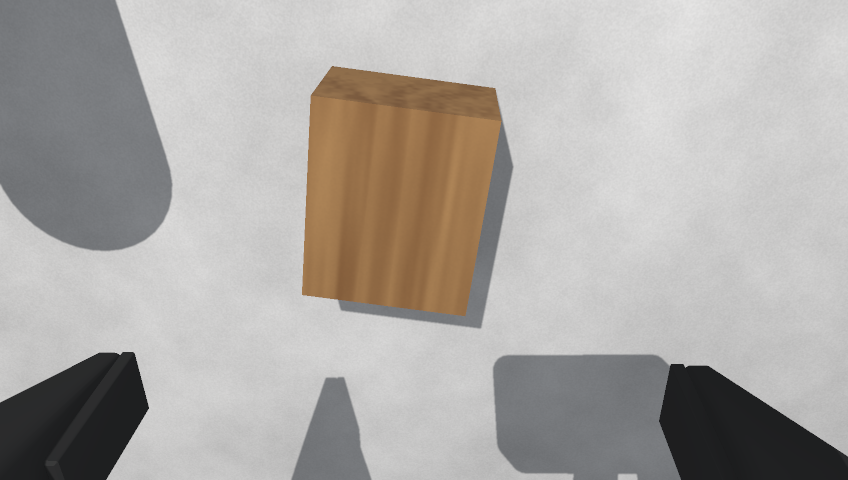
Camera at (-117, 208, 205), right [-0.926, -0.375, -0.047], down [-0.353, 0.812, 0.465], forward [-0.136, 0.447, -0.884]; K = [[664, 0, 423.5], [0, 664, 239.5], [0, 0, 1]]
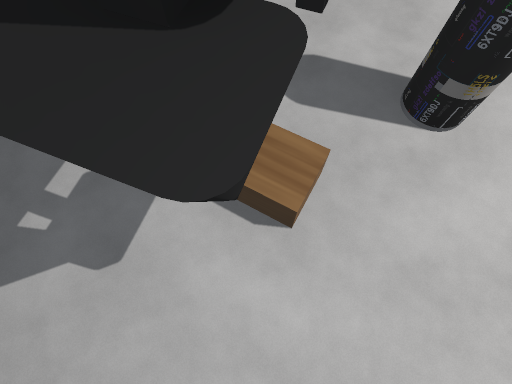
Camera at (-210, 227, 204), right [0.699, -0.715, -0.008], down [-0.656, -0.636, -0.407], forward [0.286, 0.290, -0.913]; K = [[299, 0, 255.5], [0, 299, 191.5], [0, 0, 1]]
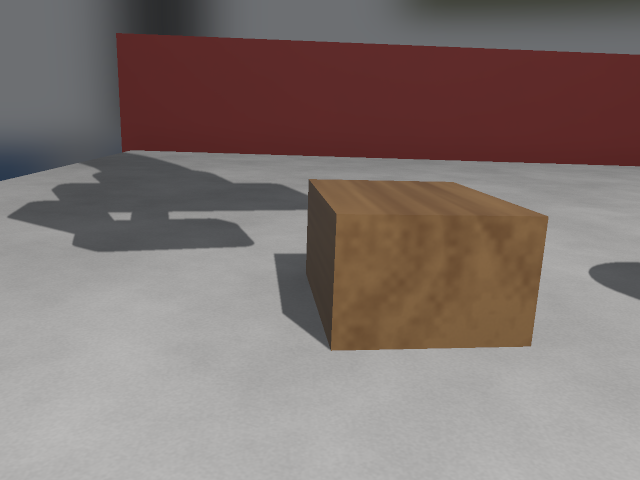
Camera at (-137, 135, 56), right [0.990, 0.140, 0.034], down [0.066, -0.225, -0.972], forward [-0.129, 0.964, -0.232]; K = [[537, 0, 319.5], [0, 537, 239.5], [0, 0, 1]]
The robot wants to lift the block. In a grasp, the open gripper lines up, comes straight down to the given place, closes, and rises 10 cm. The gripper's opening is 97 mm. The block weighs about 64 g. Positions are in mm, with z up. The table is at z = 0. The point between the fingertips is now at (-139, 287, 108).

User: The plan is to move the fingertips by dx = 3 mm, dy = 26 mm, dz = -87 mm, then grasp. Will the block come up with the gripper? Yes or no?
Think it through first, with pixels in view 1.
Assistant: Open fingertips: (232, 258) and (536, 263)
Their height above the table: 22 mm
Way in: clear.
The fingers overlap it by 12 mm from their tips.
Width at the pads: 52 mm
Once gripped, the pads press on it about 5° from head-on.
Weight: about 64 g
Center of mass: (398, 191), 23 mm horizontally from the middle of where it's gripped
The pads can hold that.
Answer: Yes

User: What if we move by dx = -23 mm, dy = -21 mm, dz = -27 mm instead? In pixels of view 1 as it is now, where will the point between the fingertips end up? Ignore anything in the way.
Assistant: (544, 266)

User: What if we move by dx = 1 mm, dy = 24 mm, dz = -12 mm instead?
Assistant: (359, 428)

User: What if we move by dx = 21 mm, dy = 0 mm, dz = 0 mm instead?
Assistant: (291, 348)

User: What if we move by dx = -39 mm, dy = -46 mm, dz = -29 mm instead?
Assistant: (671, 188)

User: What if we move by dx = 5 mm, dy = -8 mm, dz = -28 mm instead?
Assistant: (400, 268)

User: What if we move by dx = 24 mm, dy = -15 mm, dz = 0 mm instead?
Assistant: (299, 279)

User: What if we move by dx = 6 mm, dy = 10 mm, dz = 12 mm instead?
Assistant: (339, 458)

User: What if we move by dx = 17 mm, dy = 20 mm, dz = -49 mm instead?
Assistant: (327, 295)
